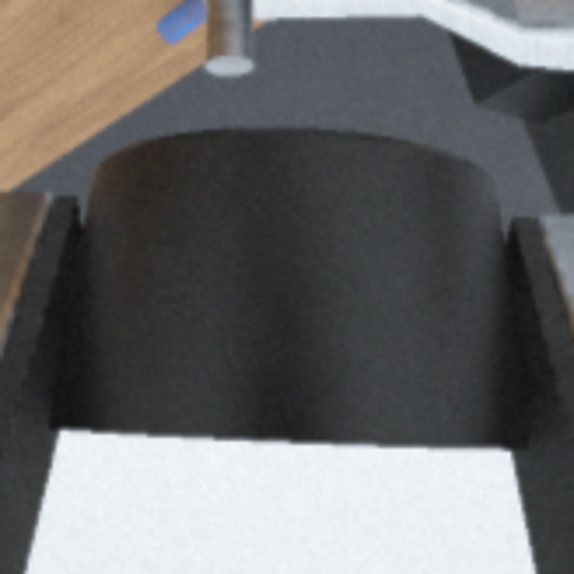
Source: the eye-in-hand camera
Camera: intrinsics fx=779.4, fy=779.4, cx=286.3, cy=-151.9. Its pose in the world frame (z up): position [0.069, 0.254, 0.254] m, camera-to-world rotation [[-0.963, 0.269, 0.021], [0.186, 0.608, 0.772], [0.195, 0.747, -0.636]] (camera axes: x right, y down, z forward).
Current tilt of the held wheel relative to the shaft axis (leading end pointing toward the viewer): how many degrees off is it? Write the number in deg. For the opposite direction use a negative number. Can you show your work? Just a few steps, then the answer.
If it were straight, the held wheel would be seen about 75° from end-on
It's seen about 77° from end-on
Its tail end leans 77 - 75 = 2° away from the viewer, so its leading end points toward the viewer
So: 2
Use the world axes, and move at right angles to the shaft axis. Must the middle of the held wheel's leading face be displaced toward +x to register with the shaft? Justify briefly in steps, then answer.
Move to the right ≈ -6.8 mm, along [-0.97, 0.21, 0.16]
Move away from the viewer ≈ -0.4 mm, along [0.20, 0.98, -0.03]
x: -6.8 × -0.97 + -0.4 × 0.2 = 6.5 mm
So: yes
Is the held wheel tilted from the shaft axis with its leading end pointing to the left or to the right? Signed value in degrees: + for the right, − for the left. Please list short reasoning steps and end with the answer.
Leading end at (293, 185)
20 mm back along its center line: (287, 422)
If it were straight, that would be at (303, 422)
The difference has a component of 16.2 px to the left
At about 11.24 px/mm, that's 16.2 / 11.24 = 1.4 mm
Its tail end leans asin(1.4 / 20) = 4° that way, so its leading end points to the right
So: 4
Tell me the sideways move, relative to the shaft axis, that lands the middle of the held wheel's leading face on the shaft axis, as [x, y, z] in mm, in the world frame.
[6.5, -1.7, -1.1]
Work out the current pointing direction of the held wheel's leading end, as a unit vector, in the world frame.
[-0.24, -0.03, -0.97]
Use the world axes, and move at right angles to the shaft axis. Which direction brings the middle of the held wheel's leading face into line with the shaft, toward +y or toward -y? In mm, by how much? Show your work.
Move to the right ≈ -6.8 mm, along [-0.97, 0.21, 0.16]
Move away from the viewer ≈ -0.4 mm, along [0.20, 0.98, -0.03]
y: -6.8 × 0.21 + -0.4 × 0.98 = -1.8 mm
So: 1.8 mm -y
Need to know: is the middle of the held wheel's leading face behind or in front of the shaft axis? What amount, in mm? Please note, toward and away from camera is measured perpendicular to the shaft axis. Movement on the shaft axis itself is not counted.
0.4 mm behind
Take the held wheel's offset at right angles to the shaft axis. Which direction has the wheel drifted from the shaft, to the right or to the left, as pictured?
It has drifted to the right.
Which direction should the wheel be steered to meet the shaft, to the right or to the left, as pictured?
It should be steered to the left.
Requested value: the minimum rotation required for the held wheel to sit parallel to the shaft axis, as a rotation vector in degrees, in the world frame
[1, -5, 0]
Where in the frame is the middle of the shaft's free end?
(229, 66)
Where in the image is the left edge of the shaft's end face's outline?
(205, 66)
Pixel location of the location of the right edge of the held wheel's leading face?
(491, 193)
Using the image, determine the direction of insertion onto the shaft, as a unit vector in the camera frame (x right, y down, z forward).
[-0.04, -0.78, 0.62]
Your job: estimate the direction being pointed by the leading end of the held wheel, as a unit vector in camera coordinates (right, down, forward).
[0.03, -0.81, 0.59]
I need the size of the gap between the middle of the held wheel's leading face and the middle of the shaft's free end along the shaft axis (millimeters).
13.1
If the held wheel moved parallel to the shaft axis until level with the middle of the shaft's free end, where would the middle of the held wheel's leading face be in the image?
(288, 65)
